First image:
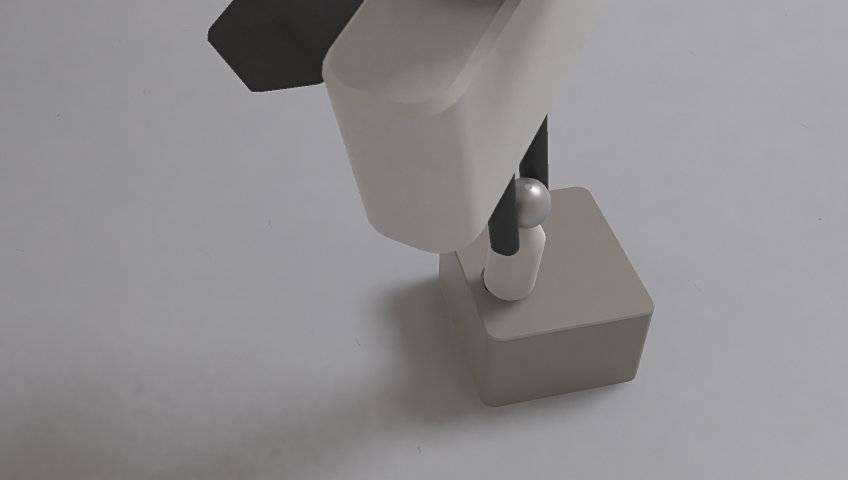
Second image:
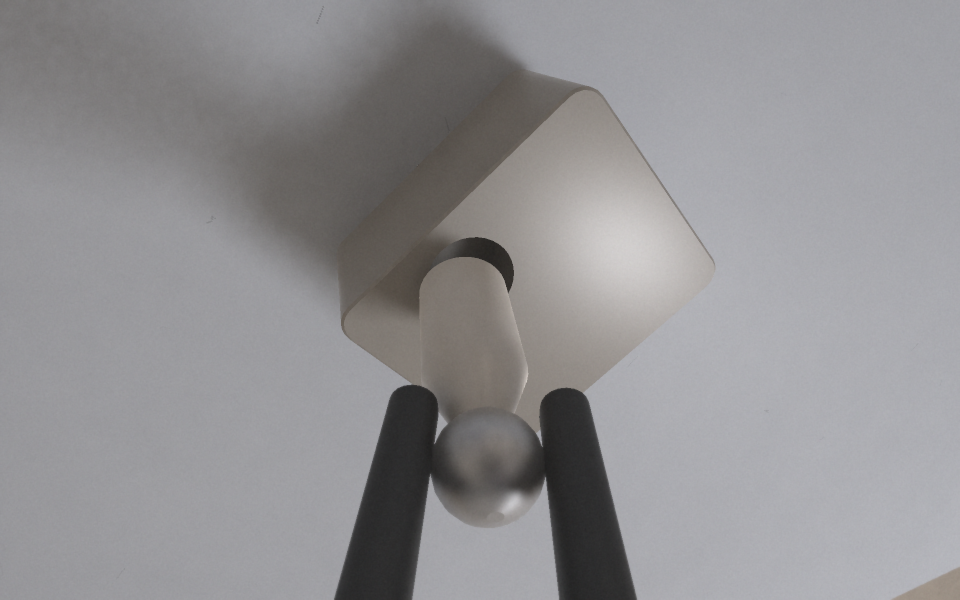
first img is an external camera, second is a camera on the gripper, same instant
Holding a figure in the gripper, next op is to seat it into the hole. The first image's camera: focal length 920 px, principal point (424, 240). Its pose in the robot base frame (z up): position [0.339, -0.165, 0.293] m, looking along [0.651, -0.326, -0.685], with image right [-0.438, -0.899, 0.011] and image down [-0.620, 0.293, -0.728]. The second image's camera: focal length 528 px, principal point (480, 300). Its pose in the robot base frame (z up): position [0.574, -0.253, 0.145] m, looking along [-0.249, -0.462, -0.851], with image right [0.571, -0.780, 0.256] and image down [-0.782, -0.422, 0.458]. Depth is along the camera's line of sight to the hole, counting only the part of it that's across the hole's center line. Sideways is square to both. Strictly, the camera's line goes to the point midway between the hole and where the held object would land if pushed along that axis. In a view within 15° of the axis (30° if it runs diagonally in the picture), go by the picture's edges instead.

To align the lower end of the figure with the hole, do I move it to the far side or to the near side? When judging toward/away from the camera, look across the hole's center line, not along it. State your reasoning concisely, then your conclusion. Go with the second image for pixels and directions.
The second image: leading end at (462, 293), hole at (471, 279)
The first image: leading end at (509, 279), hole at (506, 278)
Let g be the gap along the axis, d the offset away from the second image's camera, and s the offset to the right in the second image
s ≈ -3.2 mm
In the second image it looks 1.8 mm out along the axis: 0.49 g + 0.87 d + 0.02 s = 1.8
In the first image it looks -0.3 mm out along the axis: 0.7 g + 0.06 d + 0.71 s = -0.3
Solving: g = 2.8 mm, d = 0.6 mm
Final answer: Near side
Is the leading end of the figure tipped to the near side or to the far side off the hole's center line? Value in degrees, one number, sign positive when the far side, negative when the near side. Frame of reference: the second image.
-2
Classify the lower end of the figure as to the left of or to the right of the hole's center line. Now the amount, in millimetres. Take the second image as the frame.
3.2 mm left
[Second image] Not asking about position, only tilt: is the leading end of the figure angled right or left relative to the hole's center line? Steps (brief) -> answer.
Leading end at (462, 293)
50 mm back along its center line: (490, 483)
If it were straight, that would be at (542, 449)
The difference has a component of 63.3 px left
At about 6.91 px/mm, that's 63.3 / 6.91 = 9.2 mm
Its back end leans asin(9.2 / 50) = 11° that way, so its leading end points right
Final answer: Right
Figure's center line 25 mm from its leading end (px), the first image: (517, 240)
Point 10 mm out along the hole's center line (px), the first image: (508, 259)
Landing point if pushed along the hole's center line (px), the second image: (460, 288)
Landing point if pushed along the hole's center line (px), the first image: (508, 284)
